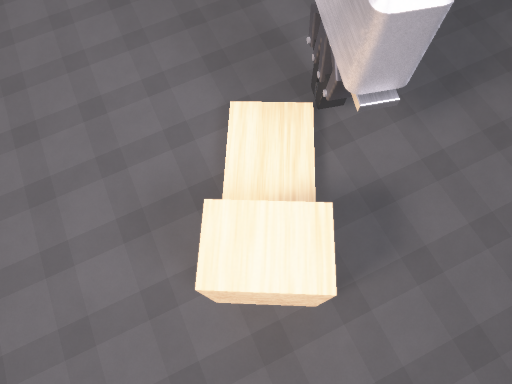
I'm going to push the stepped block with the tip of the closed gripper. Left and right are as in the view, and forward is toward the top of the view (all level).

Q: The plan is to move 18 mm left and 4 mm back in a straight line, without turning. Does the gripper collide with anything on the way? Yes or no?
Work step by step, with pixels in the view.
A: Path of the gripper's tip: [327, 95] to [303, 99]
Height above the table: 4 mm to 4 mm
After 4 mm, a finger hits the stepped block at [311, 108].
Answer: Yes
